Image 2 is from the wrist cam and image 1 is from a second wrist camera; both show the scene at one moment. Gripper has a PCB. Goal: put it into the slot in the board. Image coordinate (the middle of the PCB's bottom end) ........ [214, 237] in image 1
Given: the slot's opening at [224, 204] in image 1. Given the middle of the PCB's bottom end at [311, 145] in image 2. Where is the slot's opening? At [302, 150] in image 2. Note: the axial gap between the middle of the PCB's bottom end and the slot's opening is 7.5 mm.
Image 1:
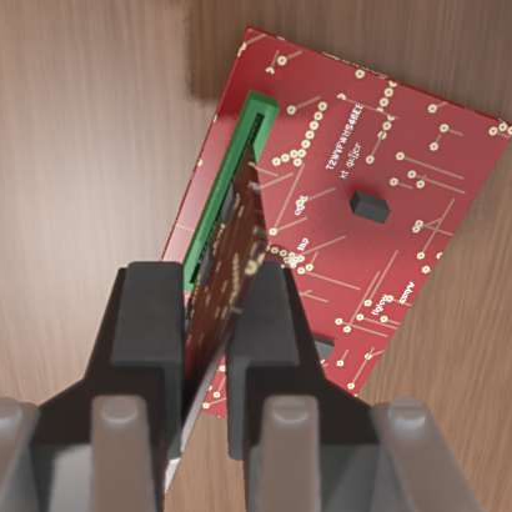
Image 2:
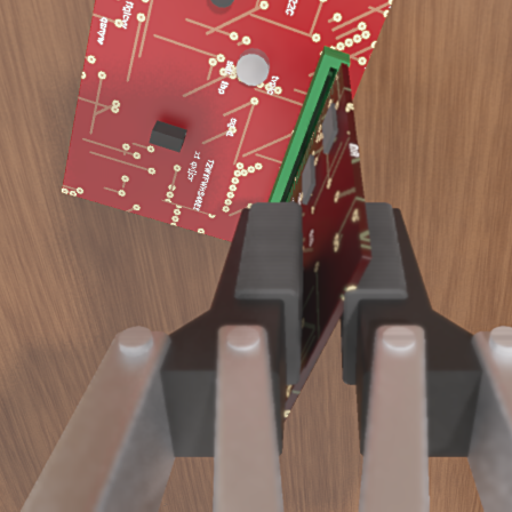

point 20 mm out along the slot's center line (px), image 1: [226, 244]
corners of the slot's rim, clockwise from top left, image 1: [257, 112], [265, 115], [196, 284], [188, 282]
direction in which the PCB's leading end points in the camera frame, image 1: [0.03, -0.40, 0.91]
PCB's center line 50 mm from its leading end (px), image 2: [315, 292]
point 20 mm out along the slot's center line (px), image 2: [301, 187]
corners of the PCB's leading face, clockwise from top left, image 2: [340, 63], [347, 65], [286, 215], [281, 213]
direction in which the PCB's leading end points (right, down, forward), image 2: [-0.03, -0.65, 0.76]
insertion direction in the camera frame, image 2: [0.00, -0.53, 0.85]
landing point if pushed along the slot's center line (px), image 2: [311, 133]
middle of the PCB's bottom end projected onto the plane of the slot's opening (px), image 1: [214, 223]
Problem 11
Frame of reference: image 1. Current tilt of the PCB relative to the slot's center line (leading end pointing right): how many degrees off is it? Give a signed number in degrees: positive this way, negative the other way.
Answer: 1
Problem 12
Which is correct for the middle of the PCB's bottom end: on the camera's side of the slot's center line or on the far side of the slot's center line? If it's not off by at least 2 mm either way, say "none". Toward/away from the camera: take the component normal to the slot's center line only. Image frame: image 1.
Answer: far side
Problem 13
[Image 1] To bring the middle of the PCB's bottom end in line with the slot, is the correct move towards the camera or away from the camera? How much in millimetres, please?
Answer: towards, 4.8 mm
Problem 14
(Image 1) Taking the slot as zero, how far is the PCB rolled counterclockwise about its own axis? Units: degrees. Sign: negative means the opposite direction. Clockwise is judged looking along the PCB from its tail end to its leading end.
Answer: 0
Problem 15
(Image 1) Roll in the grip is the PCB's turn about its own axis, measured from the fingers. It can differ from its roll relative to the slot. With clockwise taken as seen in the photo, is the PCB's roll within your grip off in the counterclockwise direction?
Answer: No
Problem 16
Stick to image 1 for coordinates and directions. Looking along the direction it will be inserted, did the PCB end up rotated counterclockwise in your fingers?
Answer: No
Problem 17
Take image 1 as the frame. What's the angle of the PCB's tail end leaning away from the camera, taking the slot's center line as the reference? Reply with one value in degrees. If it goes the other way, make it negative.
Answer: -9
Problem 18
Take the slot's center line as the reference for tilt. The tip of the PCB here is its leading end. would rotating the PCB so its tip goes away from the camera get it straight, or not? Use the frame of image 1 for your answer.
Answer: no
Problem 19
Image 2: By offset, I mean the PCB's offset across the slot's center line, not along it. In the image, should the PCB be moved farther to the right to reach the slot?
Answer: No
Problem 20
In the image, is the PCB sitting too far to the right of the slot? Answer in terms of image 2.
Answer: Yes
